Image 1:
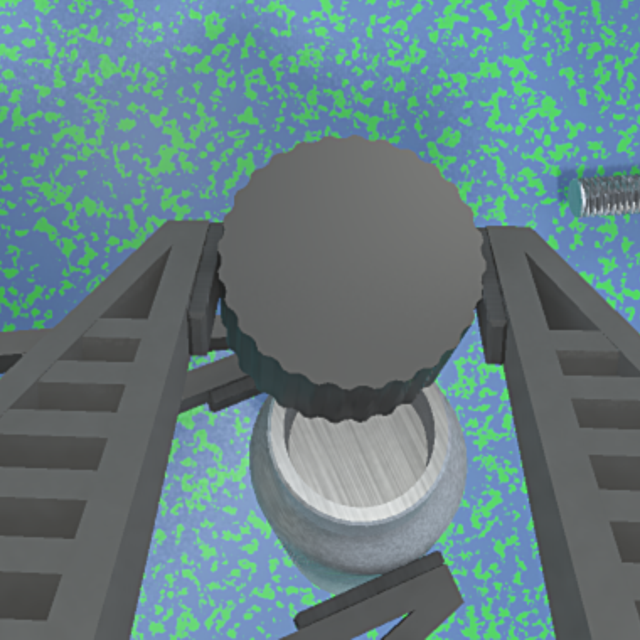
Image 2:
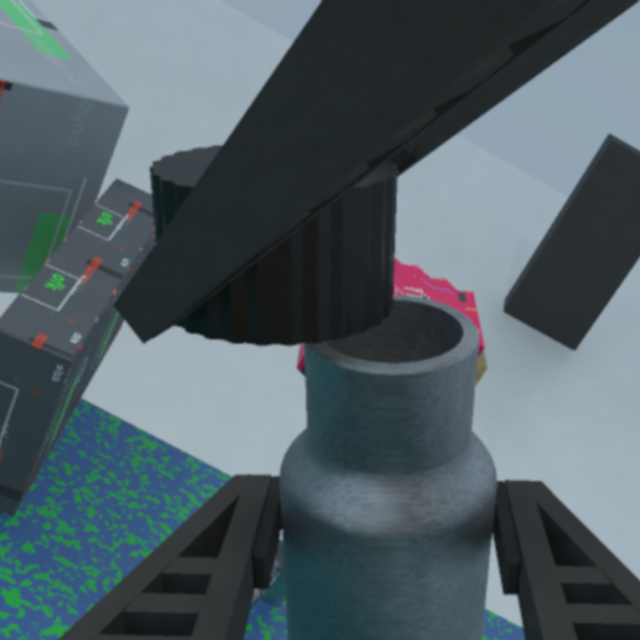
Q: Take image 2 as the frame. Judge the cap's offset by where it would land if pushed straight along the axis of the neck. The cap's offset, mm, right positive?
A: -13.1 mm

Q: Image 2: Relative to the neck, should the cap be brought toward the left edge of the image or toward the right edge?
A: It should be brought toward the right edge.

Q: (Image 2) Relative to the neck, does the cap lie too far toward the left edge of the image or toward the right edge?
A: It lies too far toward the left edge.

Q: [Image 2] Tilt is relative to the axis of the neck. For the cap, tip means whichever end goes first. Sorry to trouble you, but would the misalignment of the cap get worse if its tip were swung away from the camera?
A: No

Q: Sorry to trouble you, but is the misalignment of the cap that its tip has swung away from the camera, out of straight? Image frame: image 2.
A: No

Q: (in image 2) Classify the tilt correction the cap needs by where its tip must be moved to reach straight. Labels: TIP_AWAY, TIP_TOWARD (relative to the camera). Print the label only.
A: TIP_AWAY

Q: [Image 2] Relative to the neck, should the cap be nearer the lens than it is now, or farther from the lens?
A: Nearer

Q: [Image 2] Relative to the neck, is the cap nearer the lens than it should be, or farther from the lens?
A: Farther
